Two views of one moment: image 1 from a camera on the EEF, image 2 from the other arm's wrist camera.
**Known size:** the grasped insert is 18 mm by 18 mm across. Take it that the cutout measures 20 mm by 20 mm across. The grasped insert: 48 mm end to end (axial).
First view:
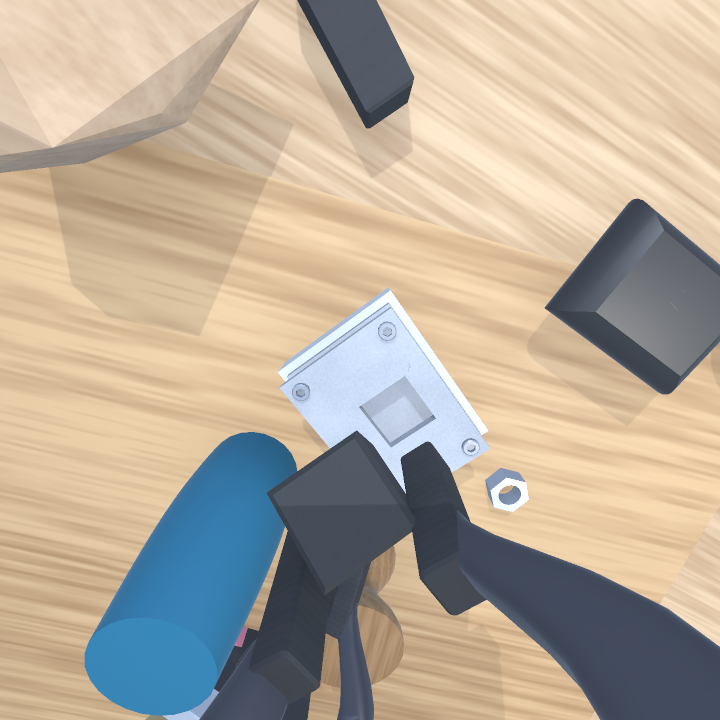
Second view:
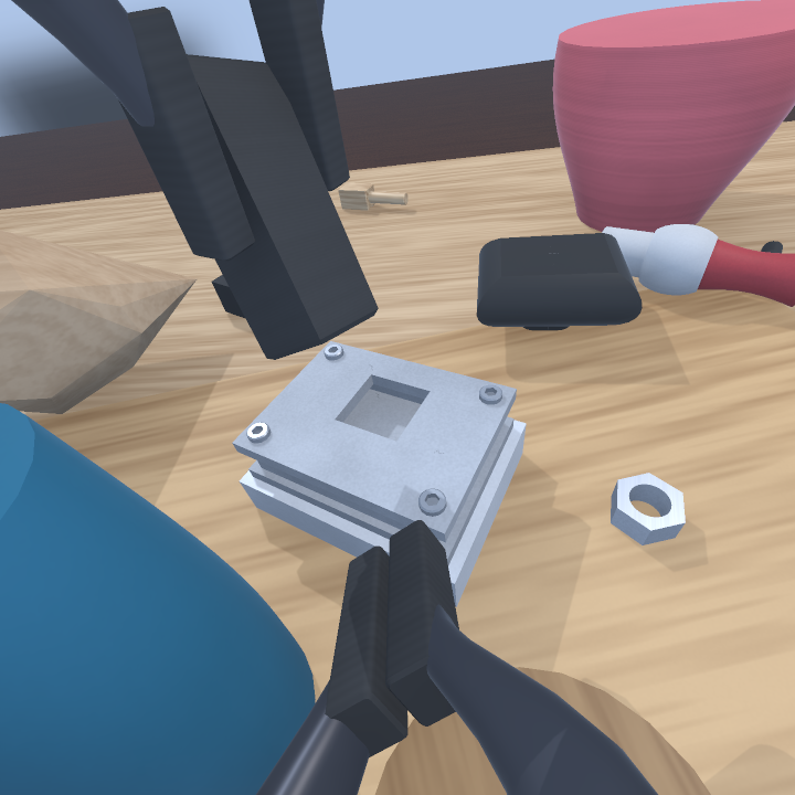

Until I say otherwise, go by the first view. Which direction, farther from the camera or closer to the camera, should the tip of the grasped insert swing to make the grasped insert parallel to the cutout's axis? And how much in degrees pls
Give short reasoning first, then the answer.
Tip at (364, 490)
30 mm back along its center line: (353, 499)
If it were straight, that would be at (364, 577)
The difference has a component of 63.6 px closer to the camera
At about 4.1 px/mm, that's 63.6 / 4.1 = 15.5 mm
Its rear end leans asin(15.5 / 30) = 31° that way, so its tip points farther from the camera
Answer: 31° closer
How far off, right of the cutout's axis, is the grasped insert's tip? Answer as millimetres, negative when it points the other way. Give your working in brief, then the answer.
Tip at (364, 490), cutout at (397, 412)
Gap along the axis ≈ 34.4 mm
Pushed straight in, it lands at (365, 434)
Its miss has a component of 34.0 px left
Scale that way ≈ 2.76 px/mm
Offset = 34.0 / 2.76 = 12.3 mm
Answer: -12.3
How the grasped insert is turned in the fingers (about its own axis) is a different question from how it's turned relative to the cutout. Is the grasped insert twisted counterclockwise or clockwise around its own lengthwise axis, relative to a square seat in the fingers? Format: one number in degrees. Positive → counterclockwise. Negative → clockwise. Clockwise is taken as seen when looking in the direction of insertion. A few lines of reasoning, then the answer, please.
Across its tip, its midline runs from (349, 466) to (381, 515)
Square in the fingers, that would run from (350, 465) to (379, 516)
So it's rolled about 3° counterclockwise
Answer: 3
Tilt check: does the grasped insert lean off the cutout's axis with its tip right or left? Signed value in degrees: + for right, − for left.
2
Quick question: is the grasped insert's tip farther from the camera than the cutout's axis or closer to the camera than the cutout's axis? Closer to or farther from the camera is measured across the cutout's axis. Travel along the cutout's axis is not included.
Farther
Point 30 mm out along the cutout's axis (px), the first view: (405, 454)
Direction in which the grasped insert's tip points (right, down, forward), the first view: [0.07, 0.26, 0.96]
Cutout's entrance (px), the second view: (383, 405)
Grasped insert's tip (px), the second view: (324, 337)
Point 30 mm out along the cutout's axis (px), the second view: (363, 316)
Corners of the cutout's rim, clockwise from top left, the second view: (371, 374), (430, 391), (396, 441), (334, 419)
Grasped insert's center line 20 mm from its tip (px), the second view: (280, 243)
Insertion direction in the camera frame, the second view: [0.13, 0.70, 0.70]
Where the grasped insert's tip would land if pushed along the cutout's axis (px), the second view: (356, 442)
